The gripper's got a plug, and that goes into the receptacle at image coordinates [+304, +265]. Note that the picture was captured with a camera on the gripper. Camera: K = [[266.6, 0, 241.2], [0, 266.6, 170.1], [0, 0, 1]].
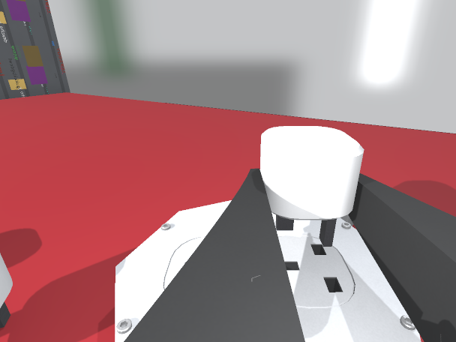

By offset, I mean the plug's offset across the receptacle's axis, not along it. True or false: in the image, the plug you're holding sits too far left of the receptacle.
True

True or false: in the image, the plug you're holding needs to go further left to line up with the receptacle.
False

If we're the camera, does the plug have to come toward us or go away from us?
toward us
